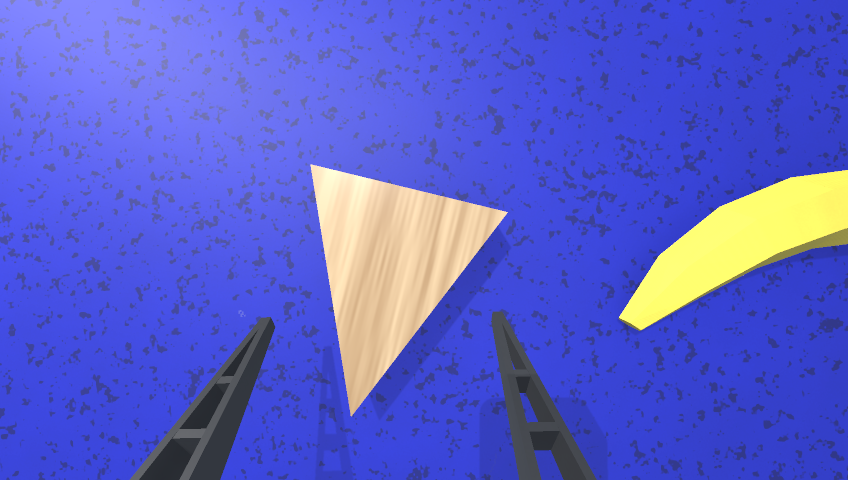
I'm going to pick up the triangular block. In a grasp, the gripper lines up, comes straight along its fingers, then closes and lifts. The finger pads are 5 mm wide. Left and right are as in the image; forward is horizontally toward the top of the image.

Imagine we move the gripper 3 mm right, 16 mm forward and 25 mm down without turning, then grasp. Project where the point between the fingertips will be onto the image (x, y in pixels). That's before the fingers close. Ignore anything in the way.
(398, 266)

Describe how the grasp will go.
It's held firmly, and lifts cleanly.

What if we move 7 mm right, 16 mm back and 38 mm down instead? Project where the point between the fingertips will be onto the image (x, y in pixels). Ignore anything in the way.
(410, 339)

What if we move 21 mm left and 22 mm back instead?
(319, 387)

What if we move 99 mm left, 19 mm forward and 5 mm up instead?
(79, 263)

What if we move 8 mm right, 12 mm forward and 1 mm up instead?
(404, 284)
